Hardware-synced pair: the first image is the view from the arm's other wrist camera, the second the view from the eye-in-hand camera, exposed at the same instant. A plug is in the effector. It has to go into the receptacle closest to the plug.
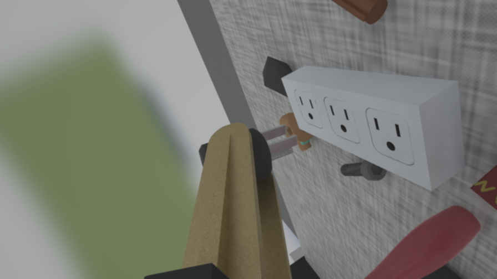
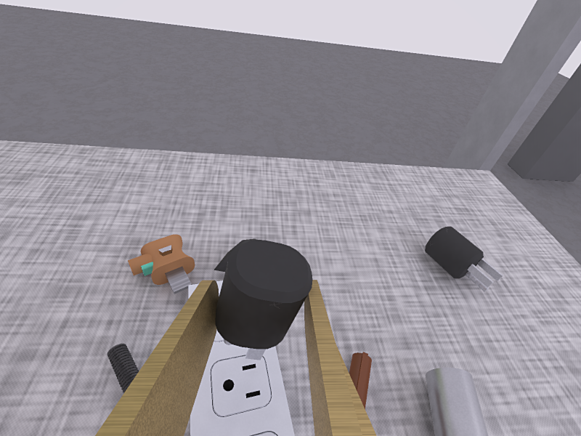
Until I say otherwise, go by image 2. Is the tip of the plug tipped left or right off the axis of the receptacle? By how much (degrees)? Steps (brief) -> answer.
Tip at (242, 342)
50 mm back along its center line: (271, 268)
If it were straight, that would be at (244, 273)
The difference has a component of 27.3 px right
At about 3.06 px/mm, that's 27.3 / 3.06 = 8.9 mm
Its back end leans asin(8.9 / 50) = 10° that way, so its tip points left
Final answer: Left, 10°
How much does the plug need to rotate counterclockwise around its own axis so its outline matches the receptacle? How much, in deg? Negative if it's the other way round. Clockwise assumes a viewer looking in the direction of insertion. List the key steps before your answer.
Across its tip, its midline runs from (223, 339) to (260, 344)
Matched to the receptacle, that would run from (223, 344) to (260, 340)
So it's rolled about 14° clockwise
Final answer: 14
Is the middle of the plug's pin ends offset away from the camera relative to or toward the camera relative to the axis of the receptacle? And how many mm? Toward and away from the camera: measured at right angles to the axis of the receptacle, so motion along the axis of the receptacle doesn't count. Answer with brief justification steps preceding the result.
Image 2: tip at (242, 342), receptacle at (240, 382)
Image 1: tip at (291, 141), receptacle at (341, 120)
Let g be the gap along the axis, d the offset away from image 2's camera, and s the offset to the right in image 2
s ≈ 0.3 mm
In image 2 it looks 15.5 mm out along the axis: 0.31 g + 0.95 d = 15.5
In image 1 it looks 29.6 mm out along the axis: 0.88 g + 0.36 d - 0.31 s = 29.6
Solving: g = 31.2 mm, d = 6.1 mm
Final answer: Away, 6.1 mm
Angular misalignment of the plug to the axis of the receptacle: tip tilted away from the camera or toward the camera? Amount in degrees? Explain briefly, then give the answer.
Tip at (242, 342)
50 mm back along its center line: (271, 268)
If it were straight, that would be at (244, 273)
The difference has a component of 7.1 px away from the camera
At about 2.5 px/mm, that's 7.1 / 2.5 = 2.8 mm
Its back end leans asin(2.8 / 50) = 3° that way, so its tip points toward the camera
Final answer: Toward, 3°
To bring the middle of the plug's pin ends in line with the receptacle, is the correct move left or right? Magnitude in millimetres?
Left, 0.3 mm
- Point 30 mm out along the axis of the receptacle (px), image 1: (299, 145)
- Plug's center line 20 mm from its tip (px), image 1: (260, 152)
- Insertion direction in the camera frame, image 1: [0.85, -0.49, 0.20]
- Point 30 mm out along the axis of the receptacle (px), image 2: (241, 357)
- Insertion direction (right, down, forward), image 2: [-0.12, 0.72, 0.68]
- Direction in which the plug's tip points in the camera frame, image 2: [-0.29, 0.74, 0.60]
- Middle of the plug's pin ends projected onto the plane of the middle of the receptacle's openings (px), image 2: (241, 369)
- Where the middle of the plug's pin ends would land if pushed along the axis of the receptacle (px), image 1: (334, 116)
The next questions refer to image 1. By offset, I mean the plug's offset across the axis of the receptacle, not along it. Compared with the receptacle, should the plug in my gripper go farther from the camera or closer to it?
It should go closer to the camera.
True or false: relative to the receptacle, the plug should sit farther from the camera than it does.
False
